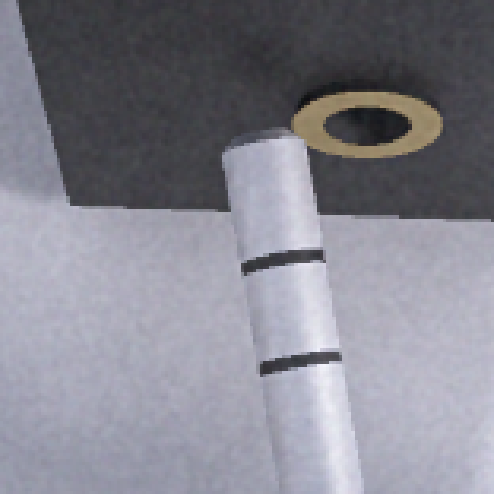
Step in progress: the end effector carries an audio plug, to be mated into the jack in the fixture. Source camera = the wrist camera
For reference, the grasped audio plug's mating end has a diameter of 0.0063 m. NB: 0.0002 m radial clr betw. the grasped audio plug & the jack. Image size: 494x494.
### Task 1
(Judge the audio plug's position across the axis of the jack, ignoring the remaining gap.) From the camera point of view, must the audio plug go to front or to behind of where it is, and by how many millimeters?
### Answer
To behind, 2.2 mm

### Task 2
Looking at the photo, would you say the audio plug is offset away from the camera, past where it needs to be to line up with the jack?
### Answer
No

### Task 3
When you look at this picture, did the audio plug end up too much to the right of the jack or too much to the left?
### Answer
left

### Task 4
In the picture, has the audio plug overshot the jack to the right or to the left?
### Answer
It has overshot to the left.

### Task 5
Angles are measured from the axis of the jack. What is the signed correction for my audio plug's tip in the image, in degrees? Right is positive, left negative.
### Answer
11°

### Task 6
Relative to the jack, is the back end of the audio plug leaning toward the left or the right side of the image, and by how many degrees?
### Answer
Toward the right side, 11 degrees

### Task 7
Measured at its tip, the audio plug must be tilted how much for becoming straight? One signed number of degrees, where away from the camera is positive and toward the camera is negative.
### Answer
+13°
